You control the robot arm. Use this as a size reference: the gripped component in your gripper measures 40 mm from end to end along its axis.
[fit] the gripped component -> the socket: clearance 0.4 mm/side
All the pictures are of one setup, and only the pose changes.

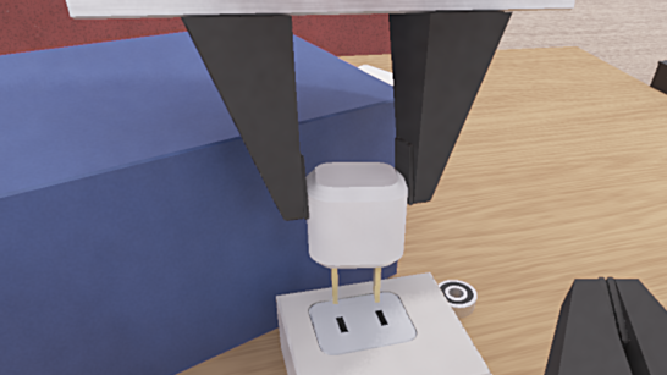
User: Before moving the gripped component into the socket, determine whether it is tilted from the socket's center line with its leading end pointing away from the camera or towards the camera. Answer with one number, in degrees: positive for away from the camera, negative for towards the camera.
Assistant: -4
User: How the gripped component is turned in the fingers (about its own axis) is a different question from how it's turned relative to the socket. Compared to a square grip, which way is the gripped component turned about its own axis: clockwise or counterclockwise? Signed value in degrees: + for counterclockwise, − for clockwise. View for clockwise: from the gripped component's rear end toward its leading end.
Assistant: -13
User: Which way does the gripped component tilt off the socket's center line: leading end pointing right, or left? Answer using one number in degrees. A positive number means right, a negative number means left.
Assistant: +1
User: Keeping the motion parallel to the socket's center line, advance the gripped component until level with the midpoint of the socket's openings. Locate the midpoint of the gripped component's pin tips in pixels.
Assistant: x=355, y=308

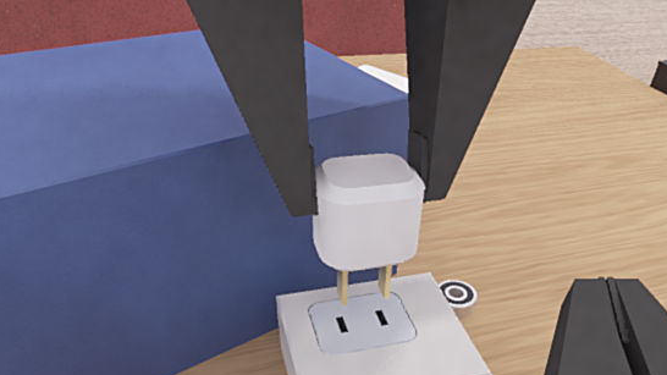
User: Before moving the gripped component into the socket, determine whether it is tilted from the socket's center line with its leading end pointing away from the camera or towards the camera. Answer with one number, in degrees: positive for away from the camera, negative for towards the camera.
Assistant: 0
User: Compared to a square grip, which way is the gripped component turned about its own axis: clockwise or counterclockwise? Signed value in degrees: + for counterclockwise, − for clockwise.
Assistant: 0
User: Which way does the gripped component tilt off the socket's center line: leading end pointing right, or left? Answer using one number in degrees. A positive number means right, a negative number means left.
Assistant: 0
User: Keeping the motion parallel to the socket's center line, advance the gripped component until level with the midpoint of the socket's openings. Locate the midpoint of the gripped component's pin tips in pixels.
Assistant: x=361, y=321
